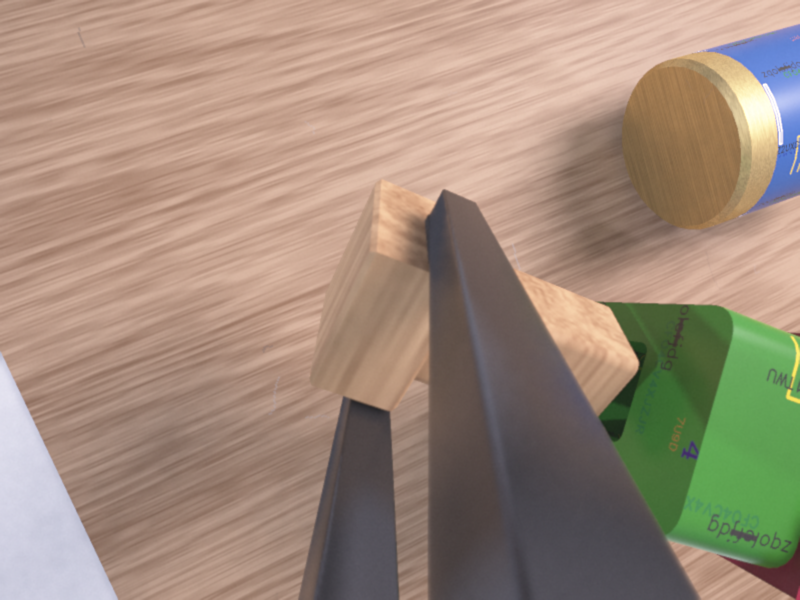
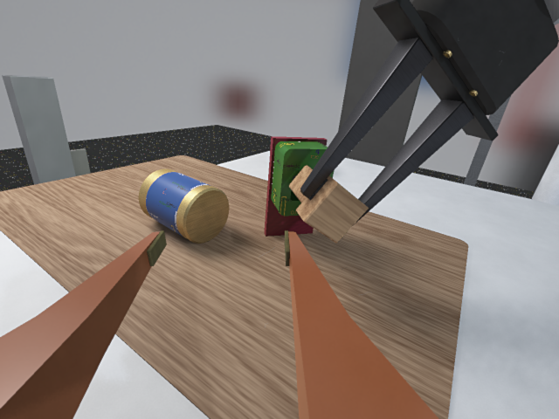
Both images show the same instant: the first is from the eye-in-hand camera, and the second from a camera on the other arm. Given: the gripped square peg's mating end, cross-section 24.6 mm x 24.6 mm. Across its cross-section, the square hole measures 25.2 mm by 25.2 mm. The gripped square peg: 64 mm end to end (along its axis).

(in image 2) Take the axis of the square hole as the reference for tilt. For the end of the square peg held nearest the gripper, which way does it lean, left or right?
left
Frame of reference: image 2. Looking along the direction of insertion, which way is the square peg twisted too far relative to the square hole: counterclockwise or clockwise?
clockwise
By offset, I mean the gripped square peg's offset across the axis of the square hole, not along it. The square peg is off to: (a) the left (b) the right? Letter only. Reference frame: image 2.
a
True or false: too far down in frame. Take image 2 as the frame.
False
